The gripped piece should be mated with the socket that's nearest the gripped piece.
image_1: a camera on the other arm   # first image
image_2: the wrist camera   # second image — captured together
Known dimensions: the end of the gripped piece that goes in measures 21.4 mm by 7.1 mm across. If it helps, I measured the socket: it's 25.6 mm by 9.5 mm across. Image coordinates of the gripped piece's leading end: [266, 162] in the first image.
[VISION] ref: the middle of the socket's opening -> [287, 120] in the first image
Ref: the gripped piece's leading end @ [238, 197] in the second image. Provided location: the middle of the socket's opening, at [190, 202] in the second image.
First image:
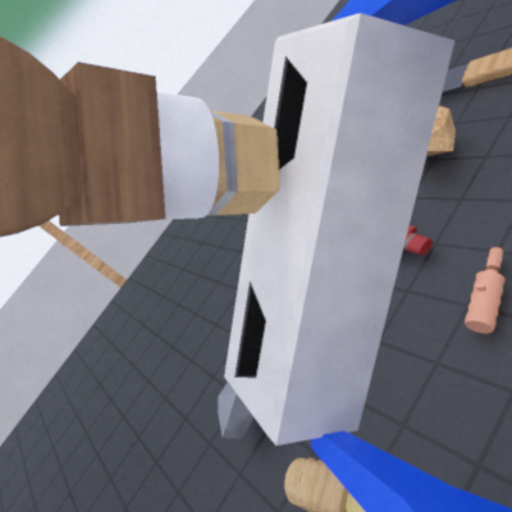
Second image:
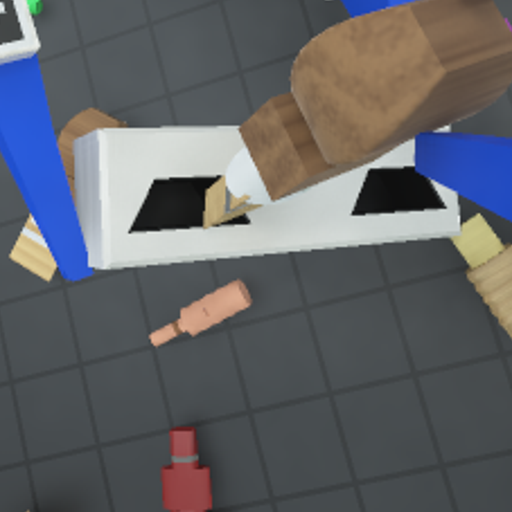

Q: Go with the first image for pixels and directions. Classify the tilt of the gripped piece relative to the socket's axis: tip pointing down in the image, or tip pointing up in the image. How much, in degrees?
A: Up, 1 deg

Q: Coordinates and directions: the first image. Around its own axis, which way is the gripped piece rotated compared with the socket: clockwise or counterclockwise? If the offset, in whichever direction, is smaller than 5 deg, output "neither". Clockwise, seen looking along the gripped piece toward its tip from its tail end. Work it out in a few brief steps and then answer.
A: Across its tip, its midline runs from [264, 117] to [269, 207]
Matched to the socket, that would run from [273, 115] to [260, 206]
So it's rolled about 16° counterclockwise
Answer: Counterclockwise

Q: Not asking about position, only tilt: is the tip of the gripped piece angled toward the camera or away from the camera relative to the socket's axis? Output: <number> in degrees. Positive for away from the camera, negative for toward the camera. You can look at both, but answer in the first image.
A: 15
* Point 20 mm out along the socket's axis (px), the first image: [200, 107]
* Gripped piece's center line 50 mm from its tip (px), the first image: [21, 148]
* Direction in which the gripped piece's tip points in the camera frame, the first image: [0.79, -0.08, 0.60]
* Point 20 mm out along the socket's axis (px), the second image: [229, 199]
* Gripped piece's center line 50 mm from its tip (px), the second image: [368, 100]
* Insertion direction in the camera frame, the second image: [-0.40, 0.17, 0.90]
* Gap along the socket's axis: 3.6 mm
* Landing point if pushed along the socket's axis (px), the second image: [231, 198]
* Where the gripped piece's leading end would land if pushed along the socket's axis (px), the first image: [281, 164]
